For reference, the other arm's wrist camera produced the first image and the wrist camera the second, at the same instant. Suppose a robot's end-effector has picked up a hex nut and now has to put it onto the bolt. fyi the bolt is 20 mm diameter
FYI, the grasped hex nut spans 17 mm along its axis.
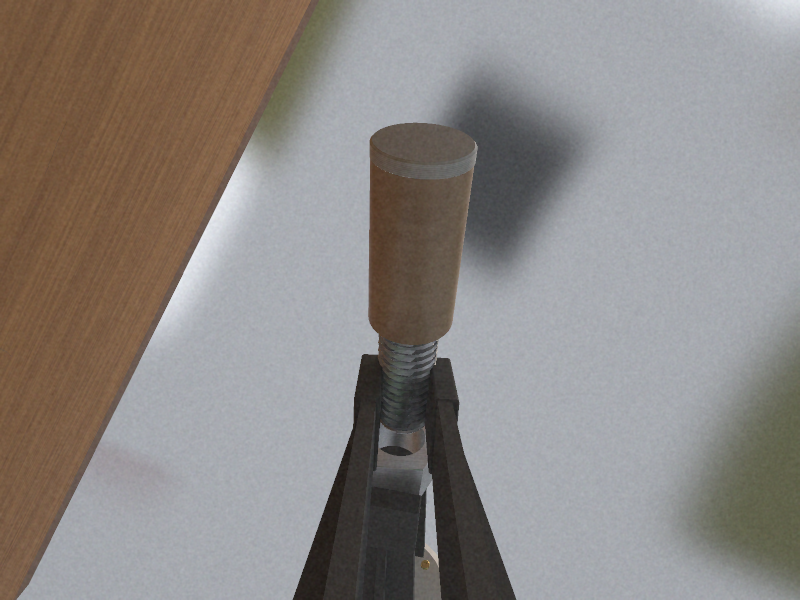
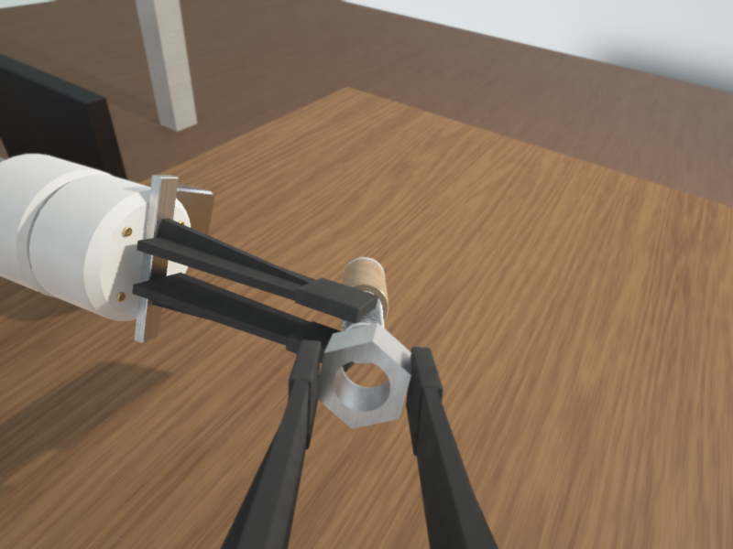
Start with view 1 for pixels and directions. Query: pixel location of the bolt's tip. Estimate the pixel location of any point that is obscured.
(403, 413)

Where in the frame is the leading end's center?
(398, 435)

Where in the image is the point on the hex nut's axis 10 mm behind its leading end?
(396, 453)

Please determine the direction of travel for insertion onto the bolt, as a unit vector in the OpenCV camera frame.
[0.05, -0.80, -0.59]

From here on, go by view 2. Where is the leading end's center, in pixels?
(367, 364)

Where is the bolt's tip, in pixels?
(362, 344)

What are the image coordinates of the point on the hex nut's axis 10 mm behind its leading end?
(364, 376)

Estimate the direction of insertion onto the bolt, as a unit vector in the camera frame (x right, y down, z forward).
[0.00, -0.24, 0.97]

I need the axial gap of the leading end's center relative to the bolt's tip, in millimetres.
16

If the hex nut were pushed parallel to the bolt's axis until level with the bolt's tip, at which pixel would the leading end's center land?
(367, 347)

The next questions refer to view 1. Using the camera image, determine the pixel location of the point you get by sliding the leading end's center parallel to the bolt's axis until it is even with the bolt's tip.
(400, 408)

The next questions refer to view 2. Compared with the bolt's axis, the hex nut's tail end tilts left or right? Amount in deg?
7° left

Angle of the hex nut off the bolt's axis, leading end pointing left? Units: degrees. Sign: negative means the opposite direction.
-7

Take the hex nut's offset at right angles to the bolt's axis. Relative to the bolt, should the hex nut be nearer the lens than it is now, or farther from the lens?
Nearer

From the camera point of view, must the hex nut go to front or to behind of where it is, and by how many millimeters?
To front, 1 mm

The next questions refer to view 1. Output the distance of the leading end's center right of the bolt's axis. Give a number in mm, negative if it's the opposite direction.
-1
